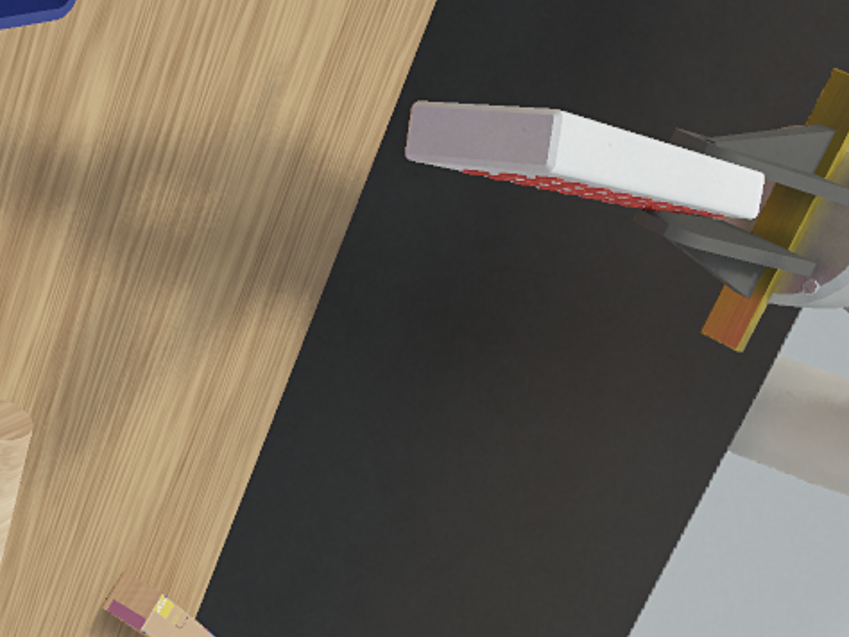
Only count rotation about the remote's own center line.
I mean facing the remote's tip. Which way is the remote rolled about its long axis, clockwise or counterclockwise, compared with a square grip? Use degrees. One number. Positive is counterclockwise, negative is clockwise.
17

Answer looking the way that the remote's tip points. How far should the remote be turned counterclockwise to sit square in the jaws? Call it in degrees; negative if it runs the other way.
17

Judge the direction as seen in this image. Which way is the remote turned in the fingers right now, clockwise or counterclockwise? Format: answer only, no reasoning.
counterclockwise

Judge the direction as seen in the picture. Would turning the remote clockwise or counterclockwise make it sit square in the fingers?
clockwise
